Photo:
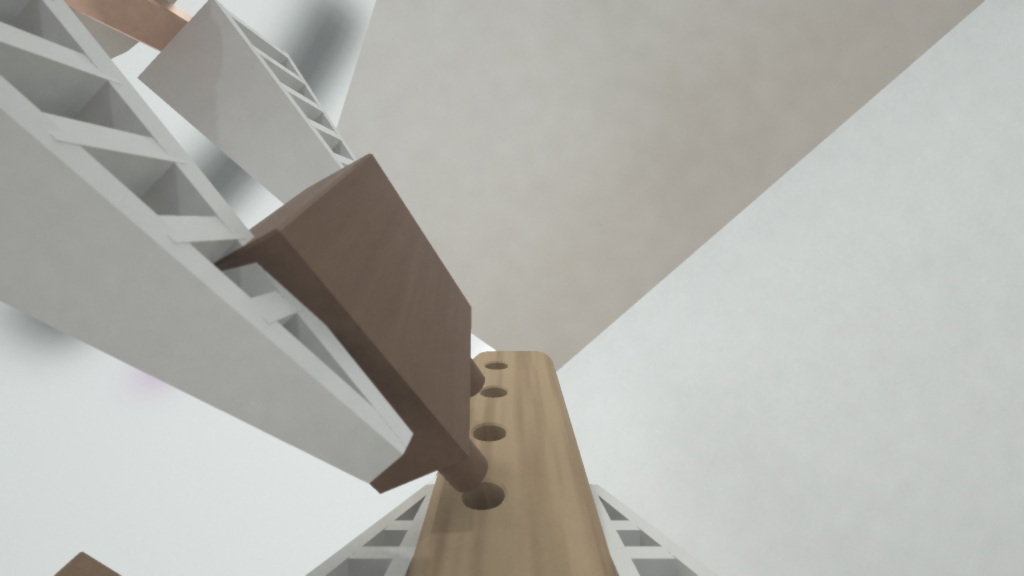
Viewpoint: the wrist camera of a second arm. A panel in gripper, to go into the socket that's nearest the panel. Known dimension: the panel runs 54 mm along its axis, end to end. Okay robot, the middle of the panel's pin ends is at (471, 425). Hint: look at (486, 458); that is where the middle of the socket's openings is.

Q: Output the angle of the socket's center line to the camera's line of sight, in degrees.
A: 58
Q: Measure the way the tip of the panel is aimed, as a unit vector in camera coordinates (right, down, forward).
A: [0.44, 0.77, 0.46]
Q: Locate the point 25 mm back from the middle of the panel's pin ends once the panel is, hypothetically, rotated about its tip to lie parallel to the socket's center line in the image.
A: (469, 308)
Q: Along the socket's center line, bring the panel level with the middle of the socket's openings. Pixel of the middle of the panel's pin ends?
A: (472, 465)
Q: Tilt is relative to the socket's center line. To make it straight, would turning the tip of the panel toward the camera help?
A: Yes
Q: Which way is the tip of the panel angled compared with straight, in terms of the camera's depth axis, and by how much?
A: Away from the camera, 19°
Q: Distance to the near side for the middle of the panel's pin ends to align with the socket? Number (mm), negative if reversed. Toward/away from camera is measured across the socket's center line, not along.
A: -2
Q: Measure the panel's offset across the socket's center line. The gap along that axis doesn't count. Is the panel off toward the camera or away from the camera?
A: toward the camera
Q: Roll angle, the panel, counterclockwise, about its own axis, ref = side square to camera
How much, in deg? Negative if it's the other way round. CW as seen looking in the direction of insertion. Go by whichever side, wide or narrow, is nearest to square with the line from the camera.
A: -27
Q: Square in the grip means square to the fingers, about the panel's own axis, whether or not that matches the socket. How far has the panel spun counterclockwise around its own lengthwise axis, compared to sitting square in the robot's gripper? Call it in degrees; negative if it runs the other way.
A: -5
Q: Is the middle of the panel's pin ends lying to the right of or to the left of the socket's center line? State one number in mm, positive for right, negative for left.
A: -3
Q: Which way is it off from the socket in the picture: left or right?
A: Left
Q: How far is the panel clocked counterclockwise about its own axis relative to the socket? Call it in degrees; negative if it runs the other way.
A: 0
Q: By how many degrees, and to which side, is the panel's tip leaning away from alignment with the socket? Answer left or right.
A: 28 degrees, right
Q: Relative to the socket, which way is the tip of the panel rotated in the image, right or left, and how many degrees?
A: Right, 28 degrees
